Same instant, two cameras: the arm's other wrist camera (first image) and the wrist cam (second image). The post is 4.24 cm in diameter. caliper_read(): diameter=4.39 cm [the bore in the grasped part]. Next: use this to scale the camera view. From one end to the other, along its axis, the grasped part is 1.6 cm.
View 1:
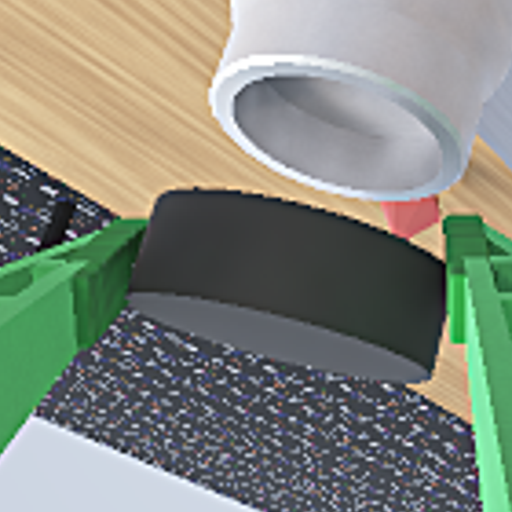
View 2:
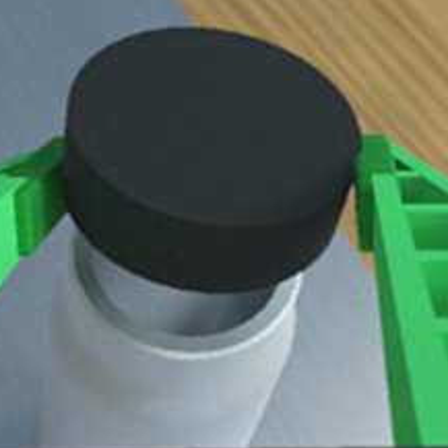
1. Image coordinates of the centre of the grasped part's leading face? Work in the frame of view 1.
[306, 243]
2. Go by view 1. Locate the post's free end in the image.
[337, 138]
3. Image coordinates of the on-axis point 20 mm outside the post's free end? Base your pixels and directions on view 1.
[302, 249]
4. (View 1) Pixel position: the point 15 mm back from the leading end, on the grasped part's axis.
[280, 337]
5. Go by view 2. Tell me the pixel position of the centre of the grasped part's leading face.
[204, 185]
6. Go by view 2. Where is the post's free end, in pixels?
[189, 250]
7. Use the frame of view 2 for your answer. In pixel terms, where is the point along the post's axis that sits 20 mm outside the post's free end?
[205, 187]
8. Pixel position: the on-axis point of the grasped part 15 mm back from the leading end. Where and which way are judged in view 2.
[219, 119]
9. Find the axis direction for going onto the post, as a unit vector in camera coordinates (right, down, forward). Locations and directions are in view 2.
[-0.25, 0.61, 0.75]
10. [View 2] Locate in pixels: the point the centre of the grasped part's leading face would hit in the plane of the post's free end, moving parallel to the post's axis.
[190, 242]
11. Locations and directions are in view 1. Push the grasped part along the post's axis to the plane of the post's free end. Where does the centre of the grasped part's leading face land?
[337, 143]
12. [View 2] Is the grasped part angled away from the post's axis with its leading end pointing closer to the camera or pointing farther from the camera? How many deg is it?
closer, 9°
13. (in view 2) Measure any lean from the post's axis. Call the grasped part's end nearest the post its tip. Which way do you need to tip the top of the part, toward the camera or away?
toward
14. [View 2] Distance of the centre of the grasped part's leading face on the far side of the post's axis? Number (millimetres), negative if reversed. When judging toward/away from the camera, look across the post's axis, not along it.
+1.6
